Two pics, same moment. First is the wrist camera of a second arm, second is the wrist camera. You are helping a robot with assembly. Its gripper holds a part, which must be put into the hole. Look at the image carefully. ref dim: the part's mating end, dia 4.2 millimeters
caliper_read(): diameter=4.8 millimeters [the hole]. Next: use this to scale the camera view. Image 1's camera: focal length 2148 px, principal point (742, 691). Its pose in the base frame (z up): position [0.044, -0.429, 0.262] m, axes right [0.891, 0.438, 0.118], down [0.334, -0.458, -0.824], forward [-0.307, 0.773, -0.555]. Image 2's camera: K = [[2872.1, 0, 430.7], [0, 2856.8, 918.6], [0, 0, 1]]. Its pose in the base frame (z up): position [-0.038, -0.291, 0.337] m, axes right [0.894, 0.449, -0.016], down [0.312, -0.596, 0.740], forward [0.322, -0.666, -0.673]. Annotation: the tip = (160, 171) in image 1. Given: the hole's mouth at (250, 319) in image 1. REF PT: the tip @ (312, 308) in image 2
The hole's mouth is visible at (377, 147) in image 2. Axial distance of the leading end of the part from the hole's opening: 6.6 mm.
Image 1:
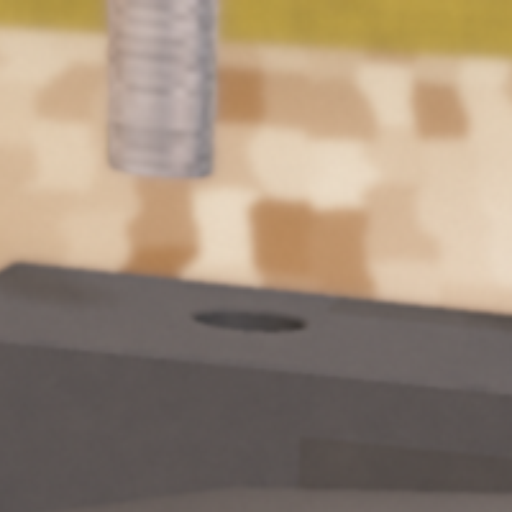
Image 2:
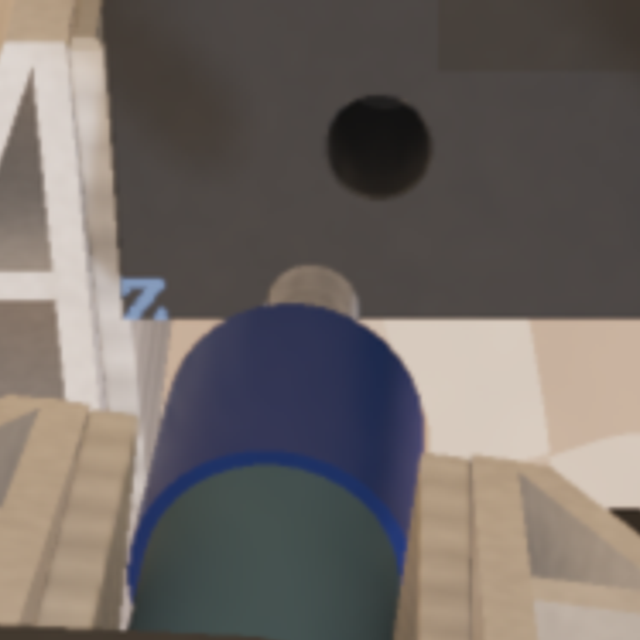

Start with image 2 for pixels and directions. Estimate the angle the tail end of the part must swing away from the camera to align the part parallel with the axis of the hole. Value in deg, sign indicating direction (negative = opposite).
0
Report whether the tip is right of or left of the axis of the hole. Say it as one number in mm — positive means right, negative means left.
-2
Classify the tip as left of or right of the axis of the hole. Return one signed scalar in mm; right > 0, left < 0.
-2
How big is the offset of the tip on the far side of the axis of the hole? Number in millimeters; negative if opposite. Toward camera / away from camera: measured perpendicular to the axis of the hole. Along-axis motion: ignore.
6
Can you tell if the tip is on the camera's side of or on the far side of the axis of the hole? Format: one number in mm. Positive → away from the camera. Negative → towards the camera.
6
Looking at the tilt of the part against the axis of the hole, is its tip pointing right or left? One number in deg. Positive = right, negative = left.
0
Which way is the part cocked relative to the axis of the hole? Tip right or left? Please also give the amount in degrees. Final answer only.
0°
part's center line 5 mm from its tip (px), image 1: (162, 41)
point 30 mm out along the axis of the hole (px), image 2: (355, 407)
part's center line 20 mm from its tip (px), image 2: (284, 495)
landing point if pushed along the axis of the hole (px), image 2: (318, 256)
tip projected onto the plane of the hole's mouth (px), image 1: (157, 335)
